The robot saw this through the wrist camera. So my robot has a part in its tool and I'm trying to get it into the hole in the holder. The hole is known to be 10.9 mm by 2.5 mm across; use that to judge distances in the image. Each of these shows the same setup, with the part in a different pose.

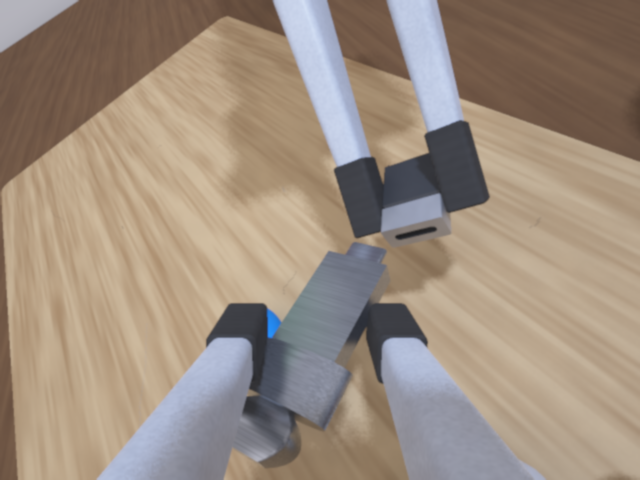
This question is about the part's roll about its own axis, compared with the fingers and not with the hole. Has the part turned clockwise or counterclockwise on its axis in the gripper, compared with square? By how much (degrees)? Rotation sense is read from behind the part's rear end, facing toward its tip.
Counterclockwise, 17°
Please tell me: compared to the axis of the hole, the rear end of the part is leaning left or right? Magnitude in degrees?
Left, 21°
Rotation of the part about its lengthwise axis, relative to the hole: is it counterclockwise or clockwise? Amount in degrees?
Clockwise, 15°
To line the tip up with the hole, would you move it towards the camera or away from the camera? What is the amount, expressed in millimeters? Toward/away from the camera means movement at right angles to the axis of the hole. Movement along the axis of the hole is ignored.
Towards, 3.7 mm

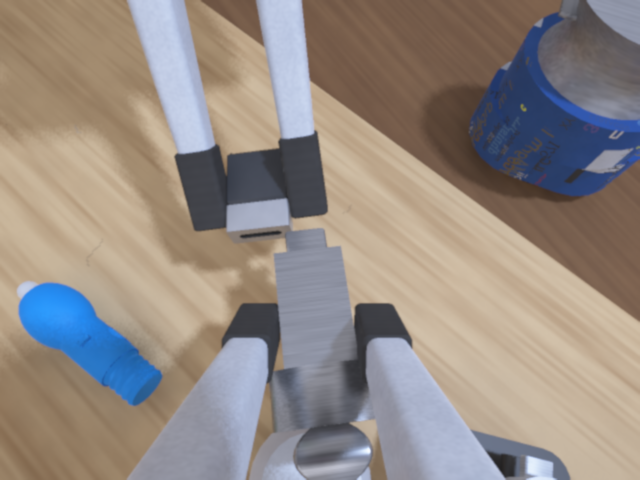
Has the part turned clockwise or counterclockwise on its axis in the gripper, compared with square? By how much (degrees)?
0°
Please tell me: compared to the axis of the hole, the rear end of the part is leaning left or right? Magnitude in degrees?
Right, 3°
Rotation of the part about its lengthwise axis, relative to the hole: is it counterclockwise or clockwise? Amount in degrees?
Clockwise, 6°
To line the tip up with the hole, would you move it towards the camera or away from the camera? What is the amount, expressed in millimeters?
Away, 2.5 mm

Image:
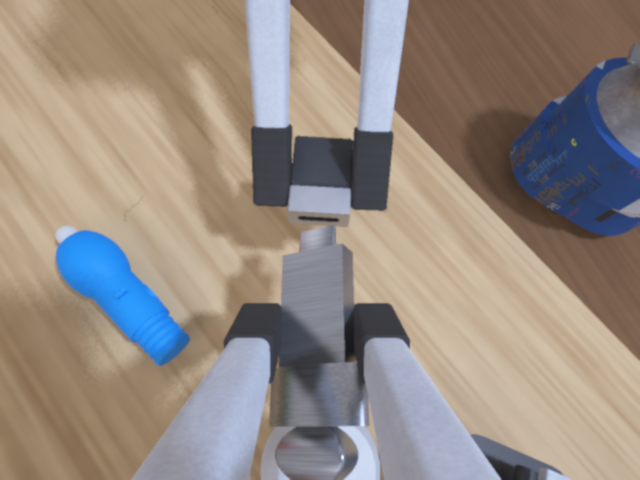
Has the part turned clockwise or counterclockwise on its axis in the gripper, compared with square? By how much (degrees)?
Counterclockwise, 28°
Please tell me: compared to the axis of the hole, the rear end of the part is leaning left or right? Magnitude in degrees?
Right, 3°
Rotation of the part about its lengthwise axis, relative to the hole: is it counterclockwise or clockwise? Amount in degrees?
Counterclockwise, 28°
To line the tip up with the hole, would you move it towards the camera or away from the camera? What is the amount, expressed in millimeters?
Away, 2.4 mm

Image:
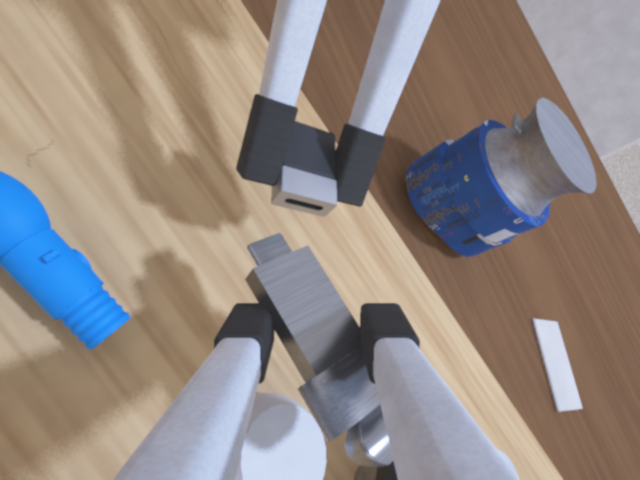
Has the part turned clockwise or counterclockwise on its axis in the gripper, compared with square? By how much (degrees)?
Clockwise, 30°
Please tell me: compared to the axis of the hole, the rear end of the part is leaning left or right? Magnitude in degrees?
Right, 32°
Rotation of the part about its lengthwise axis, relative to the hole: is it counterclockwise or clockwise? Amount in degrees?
0°
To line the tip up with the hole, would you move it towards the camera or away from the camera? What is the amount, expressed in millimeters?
Away, 3.2 mm

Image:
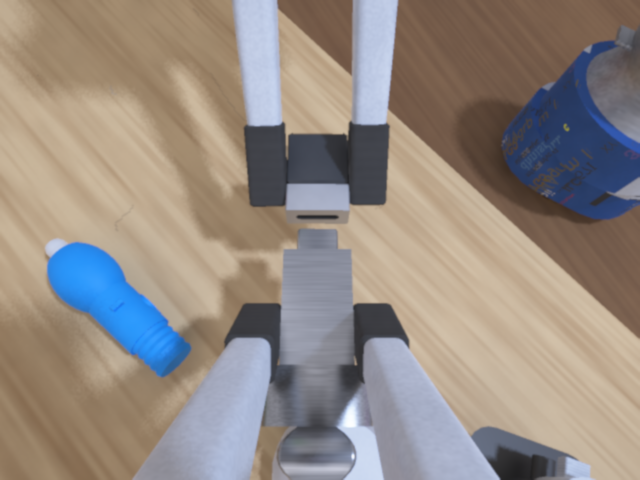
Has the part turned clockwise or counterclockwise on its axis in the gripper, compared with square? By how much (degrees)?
0°
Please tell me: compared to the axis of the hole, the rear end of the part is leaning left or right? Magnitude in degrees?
0°
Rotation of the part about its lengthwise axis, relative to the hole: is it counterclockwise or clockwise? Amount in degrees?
0°
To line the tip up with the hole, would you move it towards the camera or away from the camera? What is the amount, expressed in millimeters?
0.0 mm

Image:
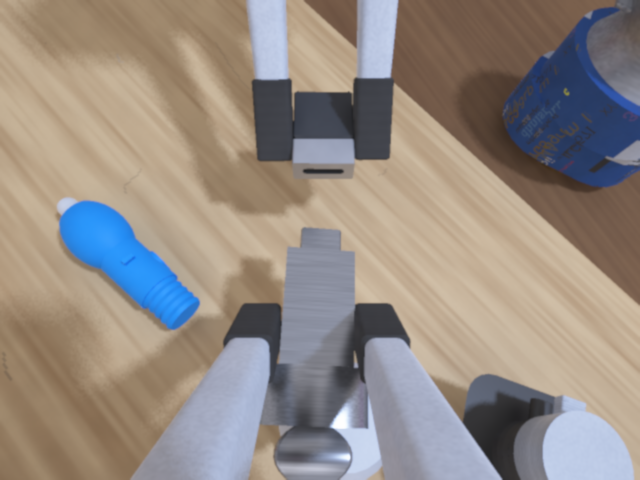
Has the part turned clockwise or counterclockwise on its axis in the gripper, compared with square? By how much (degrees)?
Clockwise, 5°
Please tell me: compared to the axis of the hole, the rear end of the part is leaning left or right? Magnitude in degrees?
Left, 2°
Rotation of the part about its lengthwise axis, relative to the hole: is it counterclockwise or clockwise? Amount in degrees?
Clockwise, 5°
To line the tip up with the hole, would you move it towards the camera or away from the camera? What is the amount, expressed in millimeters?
Towards, 1.3 mm

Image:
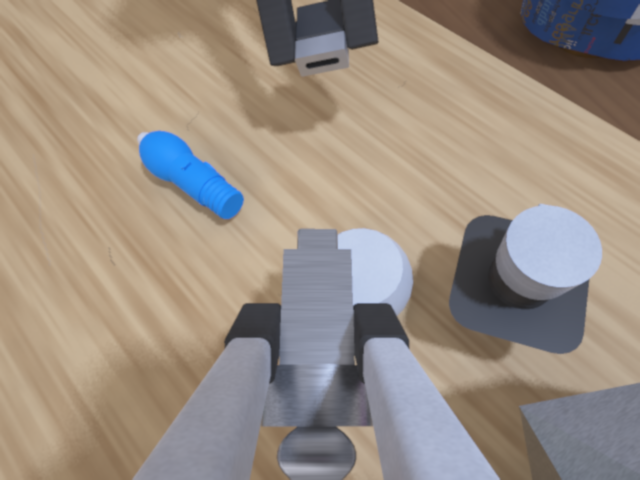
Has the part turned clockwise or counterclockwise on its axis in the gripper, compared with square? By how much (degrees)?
0°
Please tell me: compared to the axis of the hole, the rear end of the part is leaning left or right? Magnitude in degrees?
0°
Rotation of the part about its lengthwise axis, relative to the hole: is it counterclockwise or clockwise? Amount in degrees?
Clockwise, 15°
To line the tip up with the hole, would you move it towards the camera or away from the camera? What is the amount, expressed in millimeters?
Away, 3.5 mm

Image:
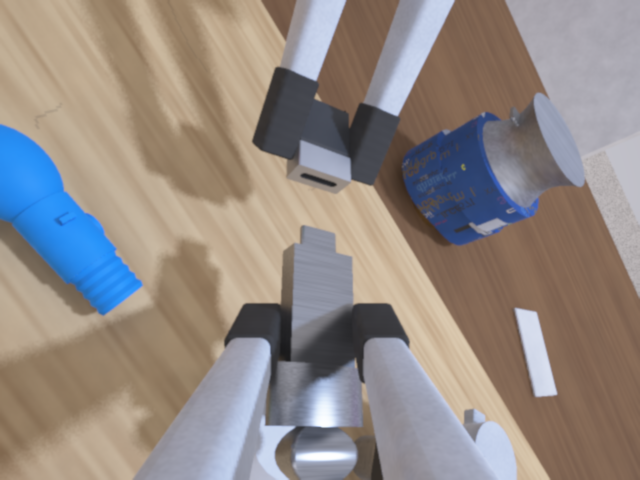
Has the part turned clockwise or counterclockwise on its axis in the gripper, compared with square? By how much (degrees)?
Clockwise, 31°
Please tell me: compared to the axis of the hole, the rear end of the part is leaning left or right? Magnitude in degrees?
0°
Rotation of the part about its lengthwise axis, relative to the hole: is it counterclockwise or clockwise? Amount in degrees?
0°
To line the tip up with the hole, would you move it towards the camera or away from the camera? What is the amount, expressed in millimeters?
Towards, 0.2 mm
